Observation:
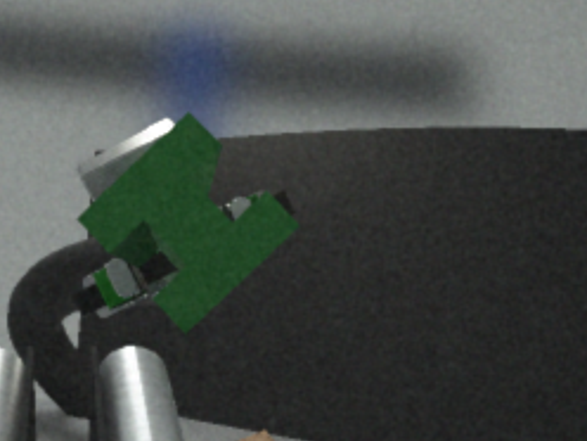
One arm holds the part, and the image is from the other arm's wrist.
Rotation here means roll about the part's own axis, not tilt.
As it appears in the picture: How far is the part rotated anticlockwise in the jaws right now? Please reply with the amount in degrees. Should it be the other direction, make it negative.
+17

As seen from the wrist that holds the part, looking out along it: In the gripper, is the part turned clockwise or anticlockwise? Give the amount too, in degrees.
Clockwise, 17°
